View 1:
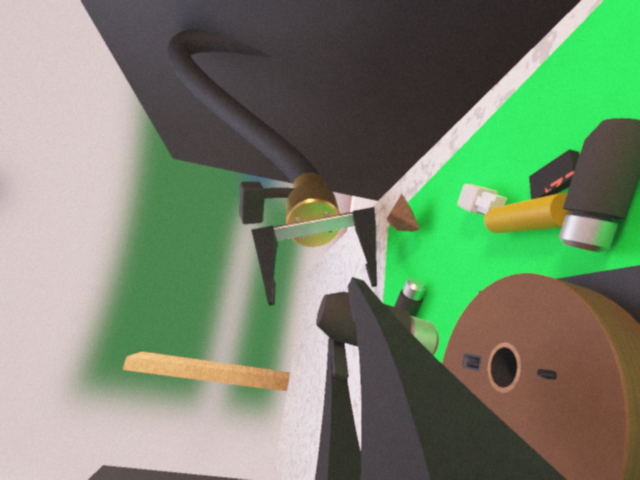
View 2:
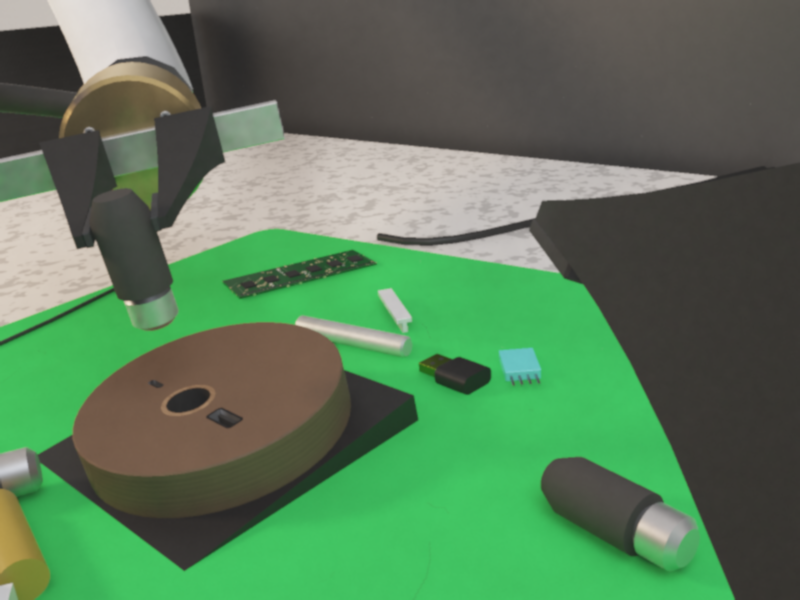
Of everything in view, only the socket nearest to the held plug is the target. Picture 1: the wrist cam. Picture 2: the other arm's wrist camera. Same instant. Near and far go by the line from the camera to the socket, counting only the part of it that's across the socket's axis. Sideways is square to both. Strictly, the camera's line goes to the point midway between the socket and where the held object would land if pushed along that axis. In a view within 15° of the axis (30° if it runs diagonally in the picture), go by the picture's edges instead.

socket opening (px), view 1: [503, 366]
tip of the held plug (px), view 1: [431, 343]
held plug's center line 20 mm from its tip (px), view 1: [386, 329]
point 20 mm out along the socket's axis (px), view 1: [459, 354]
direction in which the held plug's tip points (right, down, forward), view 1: [0.95, 0.30, 0.09]
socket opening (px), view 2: [188, 400]
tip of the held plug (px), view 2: [157, 322]
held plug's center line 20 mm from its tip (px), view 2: [139, 272]
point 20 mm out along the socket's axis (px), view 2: [173, 354]
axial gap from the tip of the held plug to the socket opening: 33.3 mm
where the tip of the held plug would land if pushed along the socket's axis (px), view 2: [184, 401]
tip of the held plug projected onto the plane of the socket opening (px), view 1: [505, 364]
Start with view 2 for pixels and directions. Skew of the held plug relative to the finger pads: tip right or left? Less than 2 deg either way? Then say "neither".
neither
